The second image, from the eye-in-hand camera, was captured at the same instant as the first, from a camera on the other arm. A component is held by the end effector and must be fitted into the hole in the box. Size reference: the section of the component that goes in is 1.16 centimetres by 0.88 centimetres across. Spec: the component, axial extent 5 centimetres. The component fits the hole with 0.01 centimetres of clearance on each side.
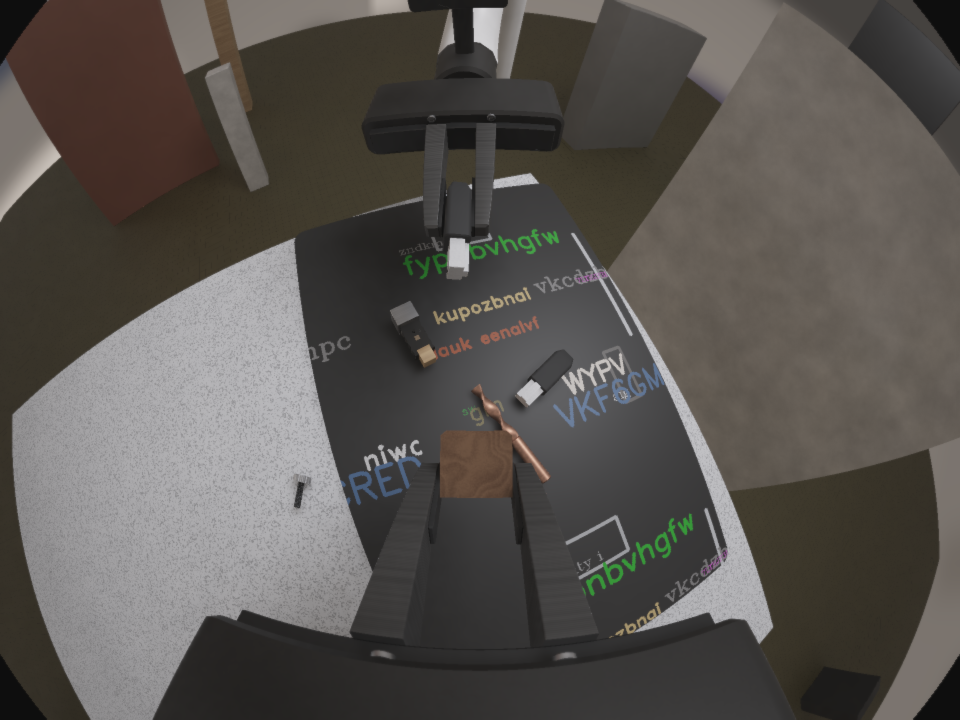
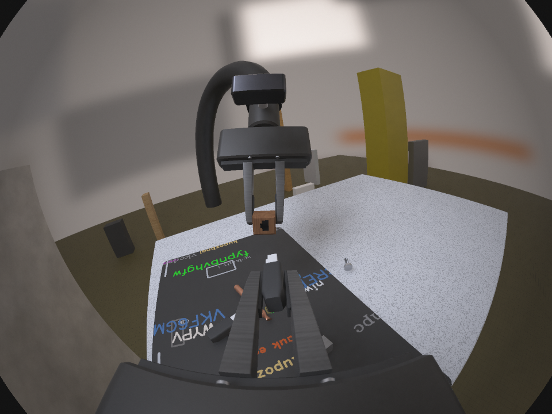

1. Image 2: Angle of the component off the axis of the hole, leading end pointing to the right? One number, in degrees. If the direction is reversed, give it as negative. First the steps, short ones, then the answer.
Leading end at [273, 260]
30 mm back along its center line: [274, 284]
If it were straight, that would be at [274, 284]
The difference has a component of 0.0 px to the left
At about 1.63 px/mm, that's 0.0 / 1.63 = 0.0 mm
Its rear end leans asin(0.0 / 30) = 0° that way
=> 0
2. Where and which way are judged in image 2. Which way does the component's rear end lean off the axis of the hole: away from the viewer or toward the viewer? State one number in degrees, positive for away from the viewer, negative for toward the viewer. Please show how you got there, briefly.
Leading end at [273, 260]
30 mm back along its center line: [274, 284]
If it were straight, that would be at [274, 284]
The difference has a component of 0.0 px toward the viewer
At about 1.29 px/mm, that's 0.0 / 1.29 = 0.0 mm
Its rear end leans asin(0.0 / 30) = 0° that way
=> 0
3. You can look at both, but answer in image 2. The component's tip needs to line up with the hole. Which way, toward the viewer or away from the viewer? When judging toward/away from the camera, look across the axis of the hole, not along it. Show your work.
Image 2: leading end at [273, 260], hole at [265, 225]
Image 1: leading end at [455, 273], hole at [472, 431]
Let g be the gap along the axis, d the offset away from image 2's camera, and s the offset to the right in image 2
s ≈ 8.4 mm
In image 2 it looks 25.7 mm out along the axis: 0.33 g + 0.94 d - 0.06 s = 25.7
In image 1 it looks 67.0 mm out along the axis: 1.0 g - 0.04 d = 67.0
Solving: g = 67.2 mm, d = 4.3 mm
=> toward
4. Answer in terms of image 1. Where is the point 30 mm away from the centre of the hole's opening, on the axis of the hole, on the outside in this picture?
[473, 353]
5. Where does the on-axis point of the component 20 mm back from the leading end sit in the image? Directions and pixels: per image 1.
[456, 235]
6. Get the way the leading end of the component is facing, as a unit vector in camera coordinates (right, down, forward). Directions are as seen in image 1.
[0.00, 0.97, -0.25]
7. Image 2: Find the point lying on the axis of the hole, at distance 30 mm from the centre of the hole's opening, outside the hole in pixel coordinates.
[264, 236]
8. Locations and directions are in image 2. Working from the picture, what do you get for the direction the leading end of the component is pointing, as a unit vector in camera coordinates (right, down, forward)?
[-0.02, -0.24, 0.97]
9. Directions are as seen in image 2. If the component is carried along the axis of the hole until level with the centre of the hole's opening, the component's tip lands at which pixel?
[273, 229]
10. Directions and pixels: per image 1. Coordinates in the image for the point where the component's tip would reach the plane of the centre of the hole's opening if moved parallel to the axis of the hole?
[451, 432]
